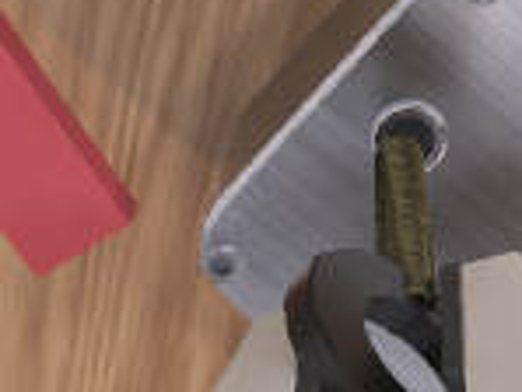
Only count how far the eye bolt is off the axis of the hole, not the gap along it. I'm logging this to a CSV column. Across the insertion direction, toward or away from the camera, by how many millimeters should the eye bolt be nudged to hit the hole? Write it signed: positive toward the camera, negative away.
0.8
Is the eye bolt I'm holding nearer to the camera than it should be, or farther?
It's farther than it should be.
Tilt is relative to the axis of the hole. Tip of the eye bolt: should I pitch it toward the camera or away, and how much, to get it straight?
Away, 4.2°
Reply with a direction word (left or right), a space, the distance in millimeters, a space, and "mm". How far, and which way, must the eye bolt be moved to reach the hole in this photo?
right 1.3 mm
